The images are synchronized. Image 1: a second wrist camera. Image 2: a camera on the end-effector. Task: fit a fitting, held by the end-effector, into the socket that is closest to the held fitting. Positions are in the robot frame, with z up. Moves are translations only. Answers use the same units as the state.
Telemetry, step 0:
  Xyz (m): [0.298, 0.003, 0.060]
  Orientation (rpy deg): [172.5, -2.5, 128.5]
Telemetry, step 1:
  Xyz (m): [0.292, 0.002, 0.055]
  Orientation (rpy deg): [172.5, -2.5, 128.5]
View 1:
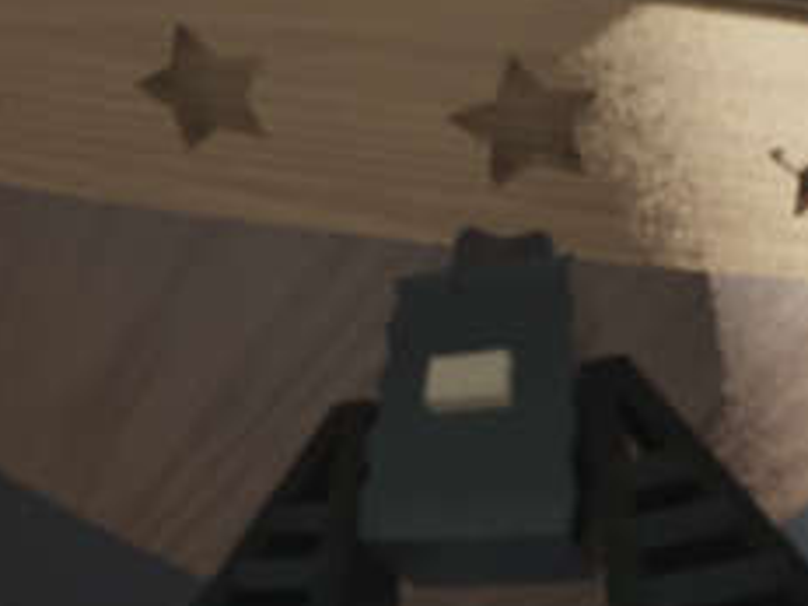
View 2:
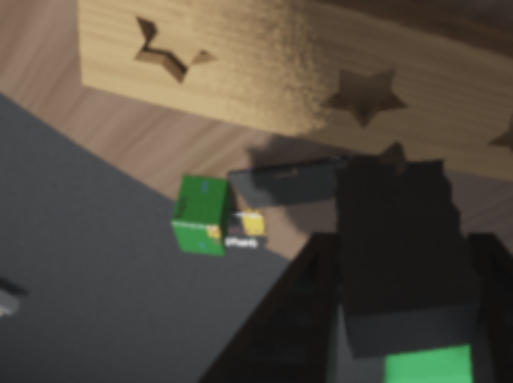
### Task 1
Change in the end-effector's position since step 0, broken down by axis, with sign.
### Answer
[-0.006, -0.001, -0.005]
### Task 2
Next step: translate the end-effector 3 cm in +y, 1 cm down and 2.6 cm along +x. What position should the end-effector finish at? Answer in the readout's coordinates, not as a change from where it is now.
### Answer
[0.318, 0.032, 0.045]
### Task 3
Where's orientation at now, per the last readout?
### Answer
[172.5, -2.5, 128.5]
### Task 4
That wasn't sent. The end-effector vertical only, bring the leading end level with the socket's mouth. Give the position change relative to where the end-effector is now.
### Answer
[0.000, 0.000, -0.024]
